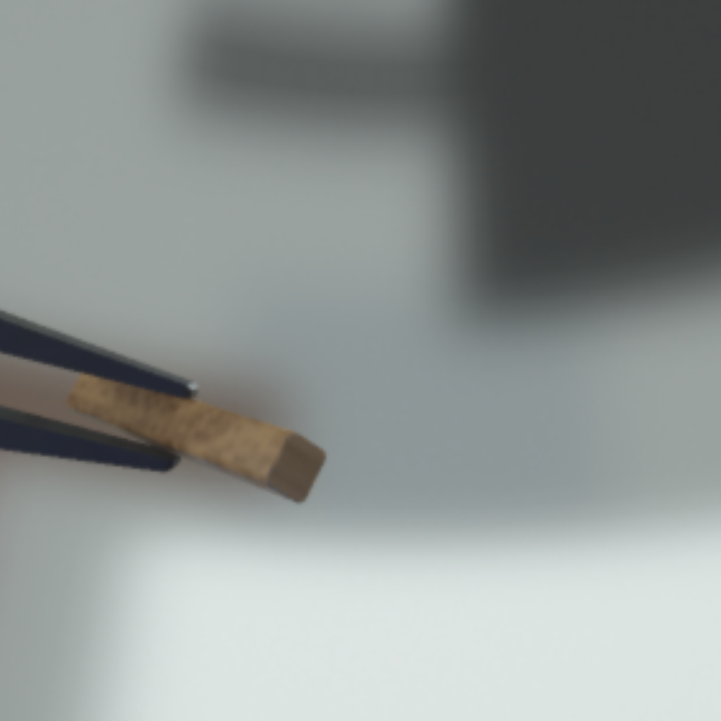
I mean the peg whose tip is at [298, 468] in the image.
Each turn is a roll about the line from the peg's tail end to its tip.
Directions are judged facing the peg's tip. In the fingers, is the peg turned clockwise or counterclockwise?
clockwise
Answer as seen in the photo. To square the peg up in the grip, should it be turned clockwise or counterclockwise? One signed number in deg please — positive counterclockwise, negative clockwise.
18
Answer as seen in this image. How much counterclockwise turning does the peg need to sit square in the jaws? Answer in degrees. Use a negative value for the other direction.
18
